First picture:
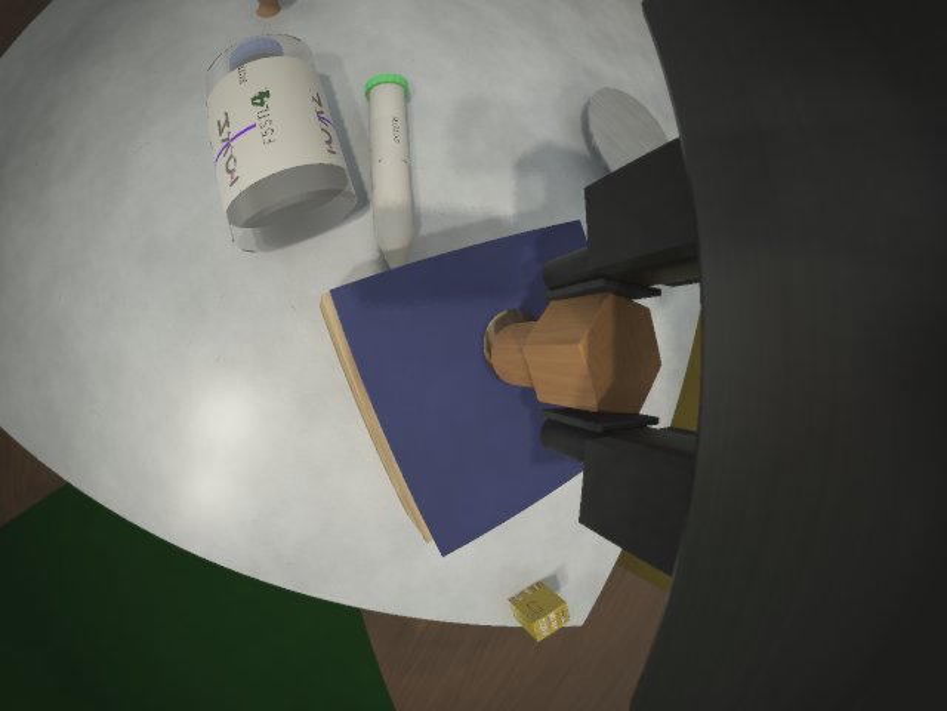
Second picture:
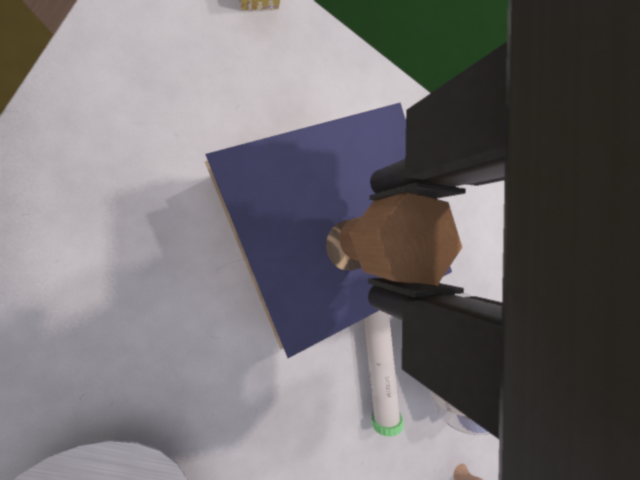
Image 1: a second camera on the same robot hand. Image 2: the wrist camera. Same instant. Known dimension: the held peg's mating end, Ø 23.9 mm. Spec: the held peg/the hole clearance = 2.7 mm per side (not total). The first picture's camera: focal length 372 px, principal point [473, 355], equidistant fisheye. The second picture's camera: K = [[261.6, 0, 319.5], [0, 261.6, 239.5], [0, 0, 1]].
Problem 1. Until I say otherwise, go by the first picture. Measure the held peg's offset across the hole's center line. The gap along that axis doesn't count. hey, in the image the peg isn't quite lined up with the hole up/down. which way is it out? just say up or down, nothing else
down

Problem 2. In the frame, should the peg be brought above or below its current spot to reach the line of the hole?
Above

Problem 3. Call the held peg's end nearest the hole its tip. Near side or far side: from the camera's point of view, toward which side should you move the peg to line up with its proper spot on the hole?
Far side

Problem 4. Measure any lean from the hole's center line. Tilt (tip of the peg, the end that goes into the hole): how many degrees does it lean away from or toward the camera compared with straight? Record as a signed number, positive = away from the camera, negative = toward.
-2.1°
